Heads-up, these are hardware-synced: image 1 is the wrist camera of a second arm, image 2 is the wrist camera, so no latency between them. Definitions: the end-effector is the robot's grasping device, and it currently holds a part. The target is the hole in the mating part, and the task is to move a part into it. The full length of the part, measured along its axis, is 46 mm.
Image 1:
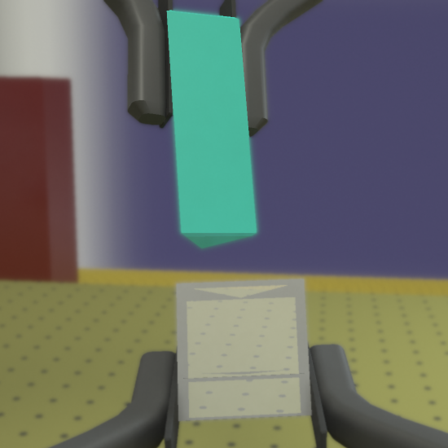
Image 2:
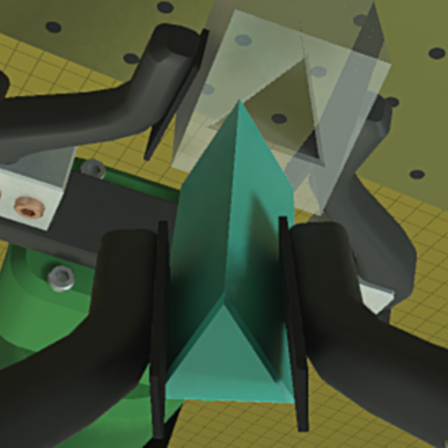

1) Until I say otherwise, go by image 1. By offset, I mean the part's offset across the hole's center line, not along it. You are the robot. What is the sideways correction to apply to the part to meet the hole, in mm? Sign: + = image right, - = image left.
+5.0 mm
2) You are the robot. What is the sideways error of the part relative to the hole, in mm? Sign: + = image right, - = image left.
-5.0 mm
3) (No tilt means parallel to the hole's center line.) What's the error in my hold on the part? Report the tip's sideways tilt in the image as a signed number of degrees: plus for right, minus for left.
2°
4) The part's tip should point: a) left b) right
a
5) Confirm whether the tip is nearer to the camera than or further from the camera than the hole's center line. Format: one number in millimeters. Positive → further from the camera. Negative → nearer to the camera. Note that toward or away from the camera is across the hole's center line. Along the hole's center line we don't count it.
-3.0
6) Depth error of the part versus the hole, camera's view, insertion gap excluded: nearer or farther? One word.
nearer
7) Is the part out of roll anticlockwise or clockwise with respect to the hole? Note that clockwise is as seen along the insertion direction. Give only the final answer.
Anticlockwise
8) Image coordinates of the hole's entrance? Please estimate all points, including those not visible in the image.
(240, 290)
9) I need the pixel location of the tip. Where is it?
(212, 240)
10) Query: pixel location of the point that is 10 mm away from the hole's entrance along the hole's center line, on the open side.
(238, 240)
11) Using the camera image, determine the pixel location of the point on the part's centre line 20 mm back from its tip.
(205, 142)
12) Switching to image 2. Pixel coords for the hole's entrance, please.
(279, 116)
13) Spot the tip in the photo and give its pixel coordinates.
(238, 156)
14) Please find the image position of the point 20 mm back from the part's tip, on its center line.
(232, 234)
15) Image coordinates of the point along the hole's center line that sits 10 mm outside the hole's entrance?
(282, 150)
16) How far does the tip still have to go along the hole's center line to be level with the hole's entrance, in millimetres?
9.5 mm
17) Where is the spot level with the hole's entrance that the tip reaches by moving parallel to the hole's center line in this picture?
(237, 123)
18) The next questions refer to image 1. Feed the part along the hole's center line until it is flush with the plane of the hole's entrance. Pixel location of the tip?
(214, 289)
